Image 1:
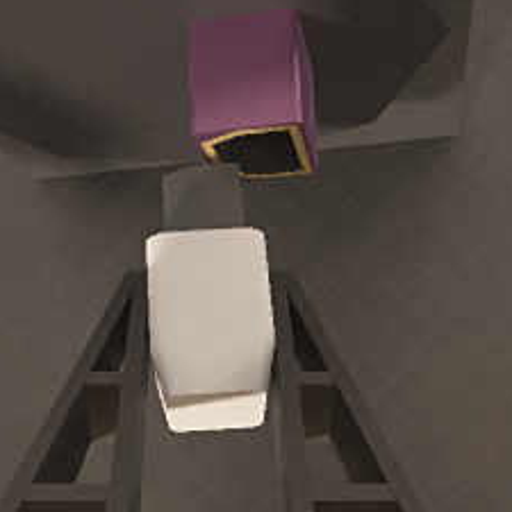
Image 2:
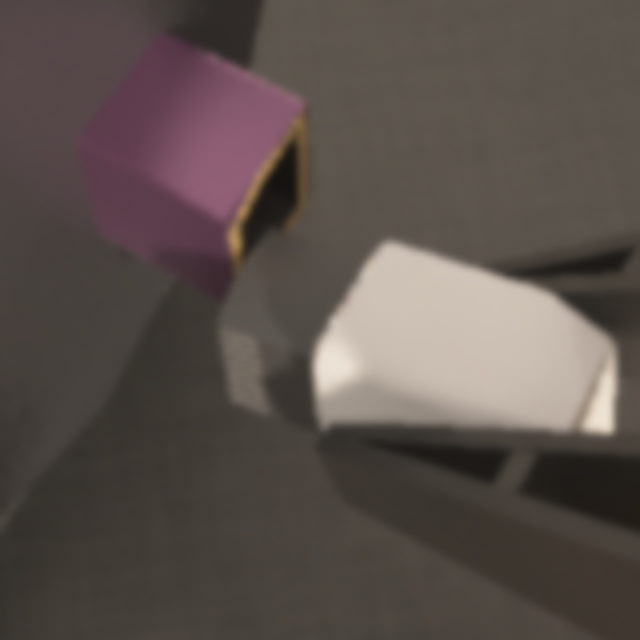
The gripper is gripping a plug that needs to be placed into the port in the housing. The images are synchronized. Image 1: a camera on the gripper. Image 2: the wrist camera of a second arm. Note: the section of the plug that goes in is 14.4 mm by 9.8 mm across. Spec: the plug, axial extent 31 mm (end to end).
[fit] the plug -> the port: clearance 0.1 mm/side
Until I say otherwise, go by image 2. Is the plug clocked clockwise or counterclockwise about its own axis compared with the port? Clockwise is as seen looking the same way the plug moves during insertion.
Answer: clockwise
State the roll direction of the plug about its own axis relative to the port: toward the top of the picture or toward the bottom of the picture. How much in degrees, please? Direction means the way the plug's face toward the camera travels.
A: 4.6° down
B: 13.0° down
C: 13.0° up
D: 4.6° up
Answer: C
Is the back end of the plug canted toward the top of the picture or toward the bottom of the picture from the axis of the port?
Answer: up
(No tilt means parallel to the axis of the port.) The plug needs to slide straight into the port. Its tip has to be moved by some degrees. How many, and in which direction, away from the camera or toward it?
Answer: 8.9 degrees, toward the camera.
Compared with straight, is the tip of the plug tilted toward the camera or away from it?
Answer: The tip is tilted 8.9° away from the camera.
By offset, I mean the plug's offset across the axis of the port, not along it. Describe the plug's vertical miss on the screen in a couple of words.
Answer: Too far down
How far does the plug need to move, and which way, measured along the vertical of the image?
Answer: 9 mm toward the top
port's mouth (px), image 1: [258, 155]
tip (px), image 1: [201, 193]
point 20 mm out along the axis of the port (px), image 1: [263, 306]
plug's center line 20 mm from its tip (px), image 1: [210, 329]
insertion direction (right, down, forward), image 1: [-0.02, -0.97, 0.24]
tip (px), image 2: [249, 321]
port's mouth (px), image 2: [270, 210]
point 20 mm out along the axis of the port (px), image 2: [472, 317]
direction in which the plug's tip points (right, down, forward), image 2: [-0.85, -0.22, 0.47]
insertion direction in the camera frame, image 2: [-0.84, -0.41, 0.36]
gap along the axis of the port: 3 mm
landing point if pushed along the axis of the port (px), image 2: [220, 305]
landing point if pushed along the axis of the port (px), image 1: [200, 172]
